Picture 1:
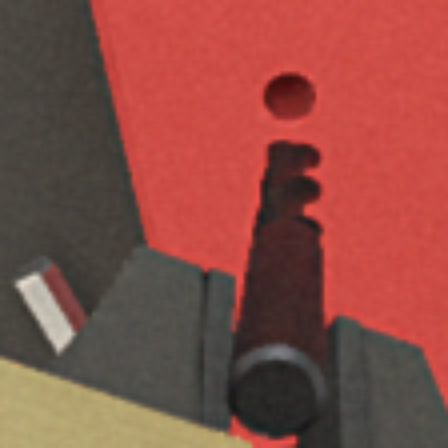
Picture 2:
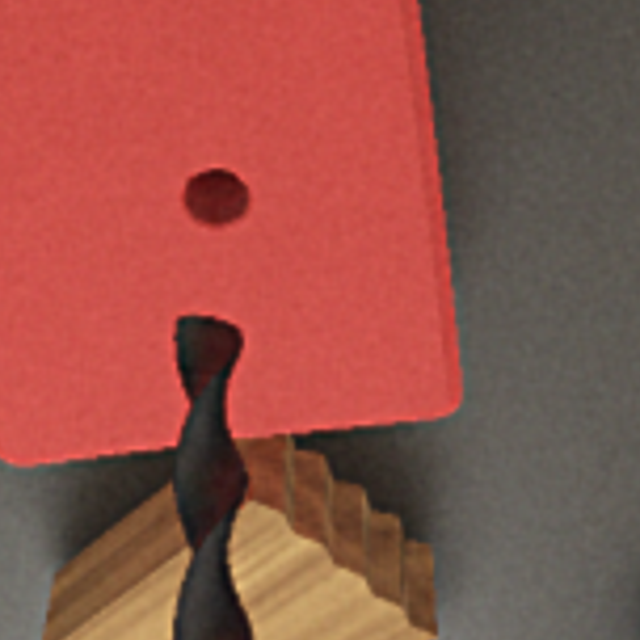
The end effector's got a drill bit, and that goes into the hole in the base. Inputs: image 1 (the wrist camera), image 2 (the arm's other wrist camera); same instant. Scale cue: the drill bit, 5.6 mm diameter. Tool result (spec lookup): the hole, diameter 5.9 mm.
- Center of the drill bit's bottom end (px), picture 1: (293, 154)
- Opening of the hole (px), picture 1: (289, 98)
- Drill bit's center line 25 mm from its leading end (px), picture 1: (289, 216)
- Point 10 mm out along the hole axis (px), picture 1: (293, 131)
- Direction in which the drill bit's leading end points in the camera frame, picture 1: [0.02, -0.27, 0.96]
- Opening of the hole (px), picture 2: (216, 198)
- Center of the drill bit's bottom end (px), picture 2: (209, 327)
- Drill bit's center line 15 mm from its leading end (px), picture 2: (211, 472)
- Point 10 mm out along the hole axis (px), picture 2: (210, 256)
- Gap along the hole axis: 19 mm
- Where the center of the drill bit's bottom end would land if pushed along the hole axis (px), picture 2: (221, 209)
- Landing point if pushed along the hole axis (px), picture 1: (285, 89)
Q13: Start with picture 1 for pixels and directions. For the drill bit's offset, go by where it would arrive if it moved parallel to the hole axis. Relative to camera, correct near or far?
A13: Far
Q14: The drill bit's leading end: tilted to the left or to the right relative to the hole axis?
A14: Right
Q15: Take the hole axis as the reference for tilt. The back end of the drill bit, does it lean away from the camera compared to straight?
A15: No
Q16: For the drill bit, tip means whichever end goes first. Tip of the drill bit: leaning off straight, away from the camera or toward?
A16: Away
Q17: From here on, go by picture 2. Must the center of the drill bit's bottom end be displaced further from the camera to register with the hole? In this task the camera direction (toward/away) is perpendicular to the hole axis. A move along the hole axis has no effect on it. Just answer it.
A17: No
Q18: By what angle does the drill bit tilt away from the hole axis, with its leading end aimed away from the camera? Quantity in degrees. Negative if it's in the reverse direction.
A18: -11
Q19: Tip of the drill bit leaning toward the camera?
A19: Yes
